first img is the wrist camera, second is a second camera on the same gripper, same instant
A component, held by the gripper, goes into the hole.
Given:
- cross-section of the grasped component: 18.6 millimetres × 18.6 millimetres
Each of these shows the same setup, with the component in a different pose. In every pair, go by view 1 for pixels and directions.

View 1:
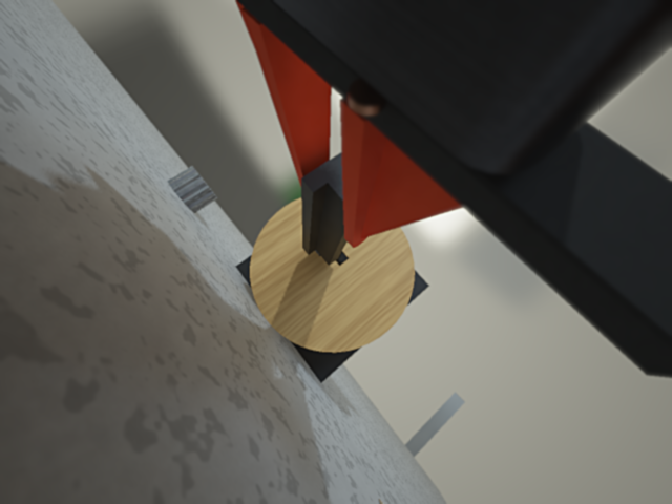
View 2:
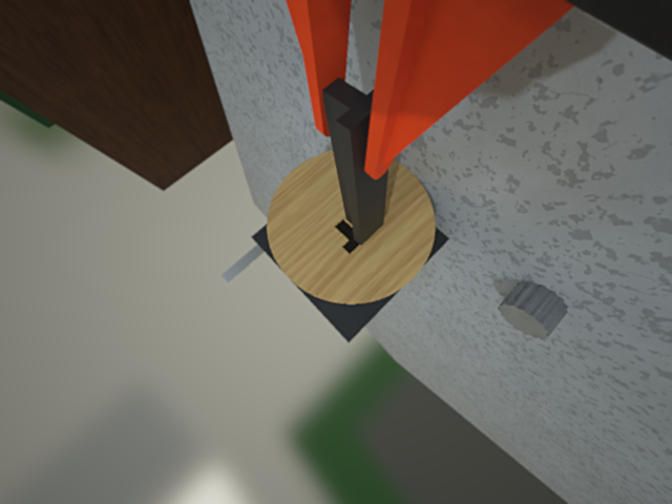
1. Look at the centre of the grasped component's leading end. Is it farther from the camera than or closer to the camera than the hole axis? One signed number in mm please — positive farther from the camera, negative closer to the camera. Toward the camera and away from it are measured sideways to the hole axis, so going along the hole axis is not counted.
-1.9
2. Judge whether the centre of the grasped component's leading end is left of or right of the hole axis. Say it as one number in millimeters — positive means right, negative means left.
-6.9
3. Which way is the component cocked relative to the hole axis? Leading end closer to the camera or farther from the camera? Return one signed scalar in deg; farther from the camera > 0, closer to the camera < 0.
4

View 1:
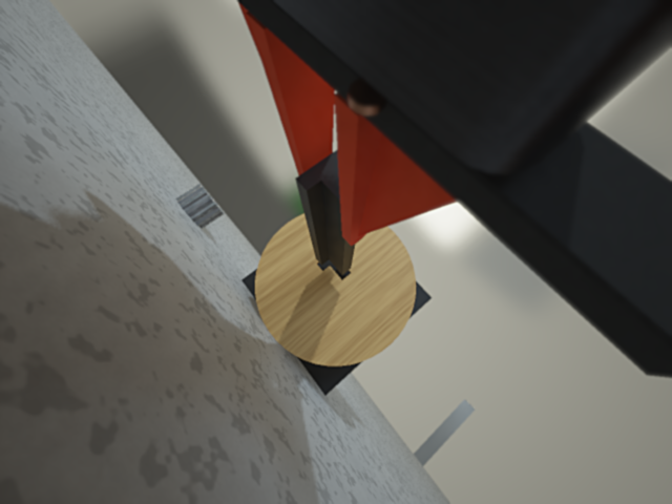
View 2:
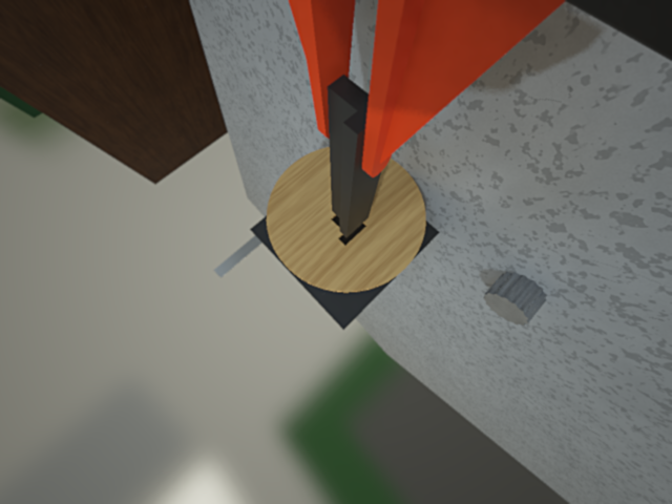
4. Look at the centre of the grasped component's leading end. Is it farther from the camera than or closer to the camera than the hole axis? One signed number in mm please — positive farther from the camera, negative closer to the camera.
-0.2
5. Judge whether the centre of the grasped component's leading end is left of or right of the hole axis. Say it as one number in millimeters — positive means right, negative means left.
-0.2
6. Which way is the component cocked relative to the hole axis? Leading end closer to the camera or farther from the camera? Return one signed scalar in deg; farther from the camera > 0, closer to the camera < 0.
0

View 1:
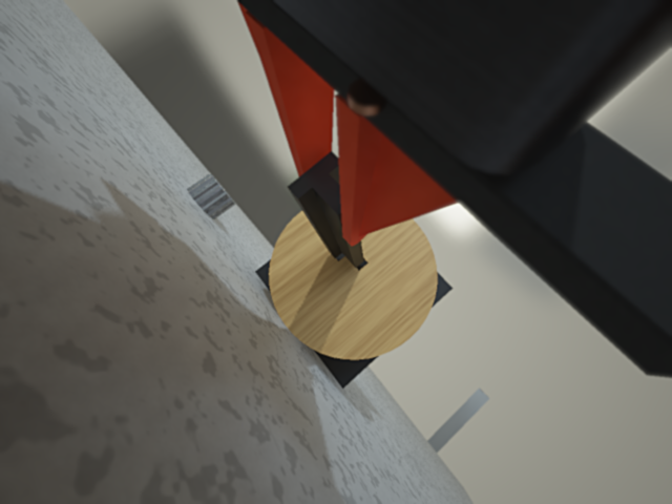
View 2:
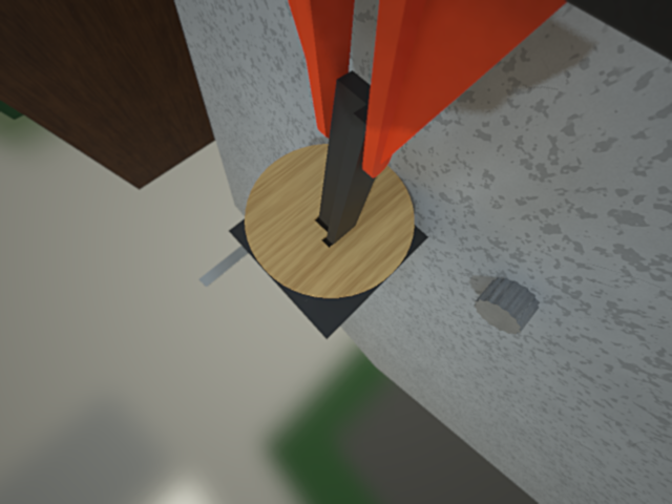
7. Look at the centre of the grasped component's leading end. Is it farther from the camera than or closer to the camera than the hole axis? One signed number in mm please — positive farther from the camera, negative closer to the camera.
0.3
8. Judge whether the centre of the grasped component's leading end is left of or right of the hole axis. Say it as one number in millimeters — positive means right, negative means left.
-2.2
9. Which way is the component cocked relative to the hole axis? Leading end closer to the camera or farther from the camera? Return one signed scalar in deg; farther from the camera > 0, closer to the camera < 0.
2

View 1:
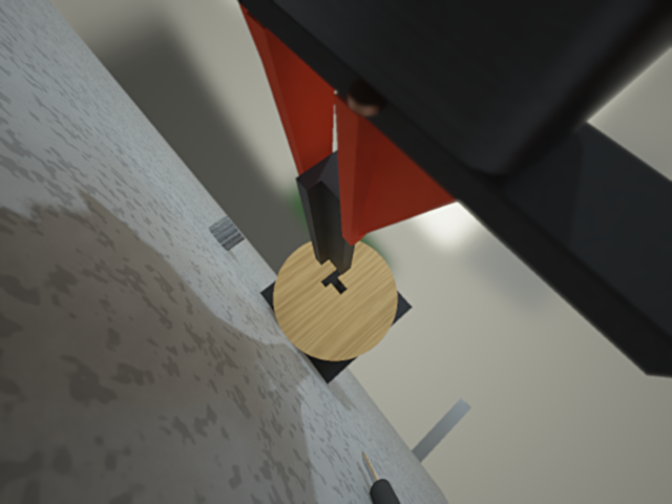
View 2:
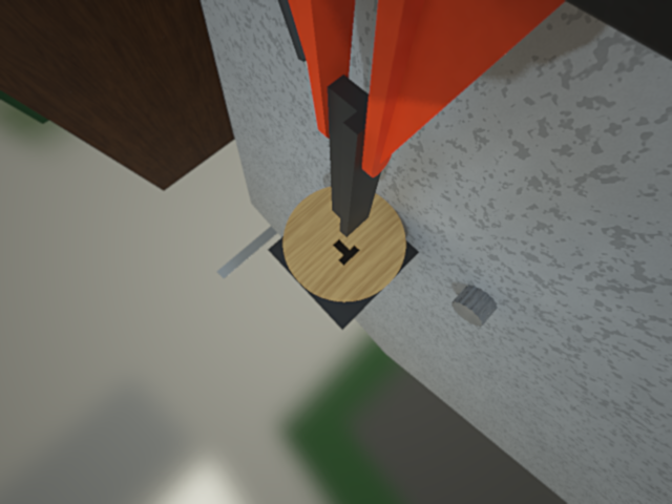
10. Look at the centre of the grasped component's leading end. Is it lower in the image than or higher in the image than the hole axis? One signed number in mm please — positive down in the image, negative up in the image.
0.0
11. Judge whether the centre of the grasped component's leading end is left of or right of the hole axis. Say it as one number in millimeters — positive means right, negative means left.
0.0
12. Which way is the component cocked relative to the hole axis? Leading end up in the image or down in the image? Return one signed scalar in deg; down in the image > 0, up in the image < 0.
0
